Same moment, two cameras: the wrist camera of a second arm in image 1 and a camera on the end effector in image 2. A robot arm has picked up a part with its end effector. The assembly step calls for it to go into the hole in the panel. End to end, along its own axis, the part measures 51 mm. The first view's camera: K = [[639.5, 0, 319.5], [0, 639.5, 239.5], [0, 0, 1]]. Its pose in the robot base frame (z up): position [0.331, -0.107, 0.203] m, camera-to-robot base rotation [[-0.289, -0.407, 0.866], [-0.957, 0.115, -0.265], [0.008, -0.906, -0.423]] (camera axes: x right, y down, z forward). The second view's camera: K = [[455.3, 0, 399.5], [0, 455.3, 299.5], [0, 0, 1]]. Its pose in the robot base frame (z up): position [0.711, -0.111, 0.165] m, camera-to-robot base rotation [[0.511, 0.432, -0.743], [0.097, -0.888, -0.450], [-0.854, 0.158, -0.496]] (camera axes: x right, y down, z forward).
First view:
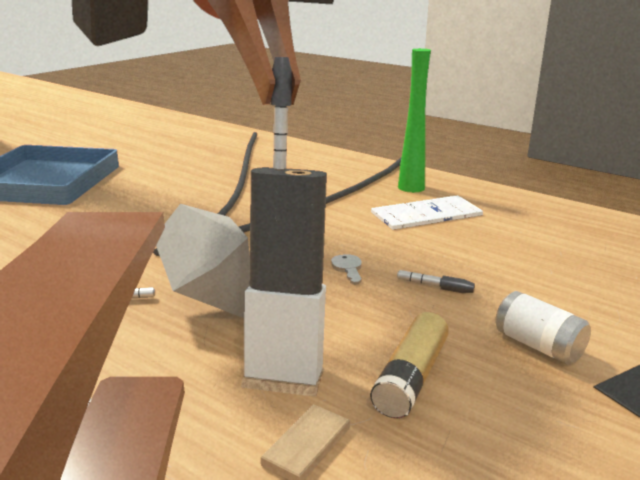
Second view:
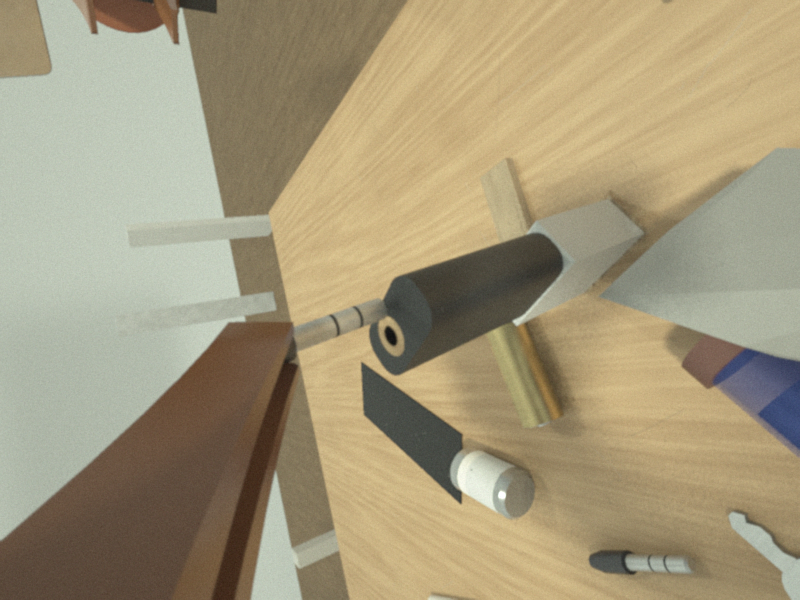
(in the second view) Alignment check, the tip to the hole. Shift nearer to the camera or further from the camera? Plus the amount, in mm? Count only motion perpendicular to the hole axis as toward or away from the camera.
5 mm further

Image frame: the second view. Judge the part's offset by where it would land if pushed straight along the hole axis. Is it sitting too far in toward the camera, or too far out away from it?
Too far in toward the camera

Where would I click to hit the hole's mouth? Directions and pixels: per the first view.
[298, 172]

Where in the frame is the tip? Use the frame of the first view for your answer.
[279, 169]

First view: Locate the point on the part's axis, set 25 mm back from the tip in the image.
[280, 116]

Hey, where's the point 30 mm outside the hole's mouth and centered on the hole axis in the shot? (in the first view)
[300, 109]

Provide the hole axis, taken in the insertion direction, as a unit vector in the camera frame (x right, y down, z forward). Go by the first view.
[-0.04, 0.96, 0.28]

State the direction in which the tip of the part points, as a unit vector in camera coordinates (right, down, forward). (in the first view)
[-0.04, 0.96, 0.28]

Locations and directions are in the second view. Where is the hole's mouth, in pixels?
[390, 336]

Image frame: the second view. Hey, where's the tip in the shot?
[383, 307]

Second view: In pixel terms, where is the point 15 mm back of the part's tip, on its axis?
[338, 323]

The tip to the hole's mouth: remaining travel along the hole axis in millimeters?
2 mm

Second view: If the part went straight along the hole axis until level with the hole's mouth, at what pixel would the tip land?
[388, 305]

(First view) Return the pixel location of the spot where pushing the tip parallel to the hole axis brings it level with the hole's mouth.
[279, 173]

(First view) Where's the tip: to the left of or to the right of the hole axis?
Left

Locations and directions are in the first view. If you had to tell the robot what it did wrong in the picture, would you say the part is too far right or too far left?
I'd say it's too far left.
